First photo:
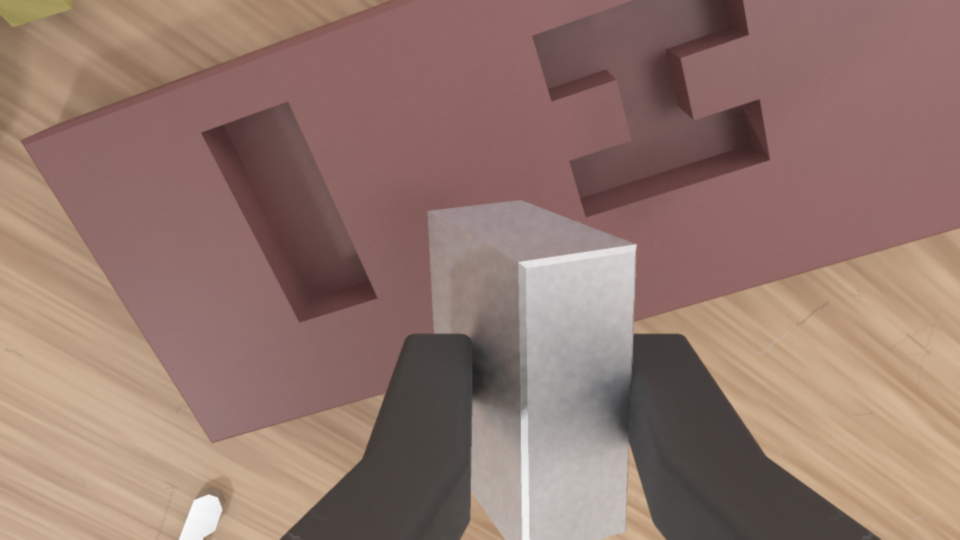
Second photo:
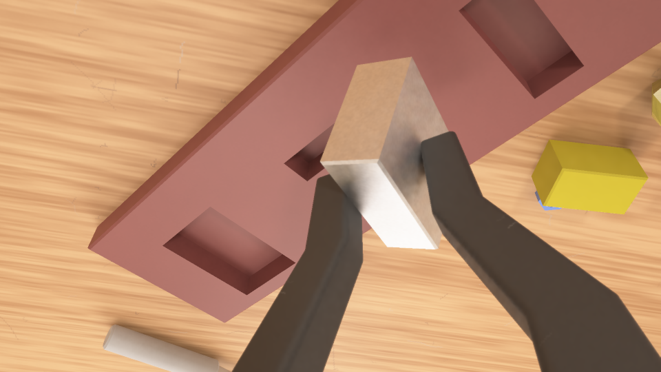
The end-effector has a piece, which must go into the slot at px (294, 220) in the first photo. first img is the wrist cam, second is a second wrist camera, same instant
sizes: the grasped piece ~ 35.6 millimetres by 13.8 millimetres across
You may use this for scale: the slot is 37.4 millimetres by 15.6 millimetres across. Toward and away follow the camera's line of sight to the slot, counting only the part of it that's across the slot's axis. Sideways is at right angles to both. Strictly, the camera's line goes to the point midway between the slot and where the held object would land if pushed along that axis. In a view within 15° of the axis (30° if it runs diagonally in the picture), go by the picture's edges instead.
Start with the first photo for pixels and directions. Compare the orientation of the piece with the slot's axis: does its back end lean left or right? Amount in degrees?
Right, 19°

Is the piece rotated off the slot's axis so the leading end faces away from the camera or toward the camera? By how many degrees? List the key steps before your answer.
Leading end at (477, 325)
20 mm back along its center line: (542, 380)
If it were straight, that would be at (477, 410)
The difference has a component of 38.1 px toward the camera
At about 7.16 px/mm, that's 38.1 / 7.16 = 5.3 mm
Its back end leans asin(5.3 / 20) = 15° that way, so its leading end points away from the camera
Answer: Away, 15°

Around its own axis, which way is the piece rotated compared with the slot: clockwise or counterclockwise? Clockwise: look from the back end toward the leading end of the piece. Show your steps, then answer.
Across its leading end, its midline runs from (436, 333) to (517, 318)
Matched to the slot, that would run from (439, 346) to (515, 305)
So it's rolled about 19° clockwise
Answer: Clockwise
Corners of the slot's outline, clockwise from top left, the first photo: (200, 132), (288, 101), (377, 298), (299, 322)
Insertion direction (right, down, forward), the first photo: [0.00, -0.43, 0.90]
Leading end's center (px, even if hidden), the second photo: (412, 111)
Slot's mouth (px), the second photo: (523, 39)
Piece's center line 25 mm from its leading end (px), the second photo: (387, 195)
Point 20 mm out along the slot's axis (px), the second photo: (543, 77)
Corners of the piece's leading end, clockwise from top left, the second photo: (360, 64), (411, 57), (458, 152), (413, 154)
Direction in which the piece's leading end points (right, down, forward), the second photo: [0.30, -0.83, 0.48]
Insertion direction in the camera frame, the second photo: [0.02, -0.66, 0.75]
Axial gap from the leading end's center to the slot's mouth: 24.1 mm
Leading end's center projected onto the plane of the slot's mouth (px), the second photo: (404, 62)
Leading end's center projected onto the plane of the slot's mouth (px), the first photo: (478, 256)
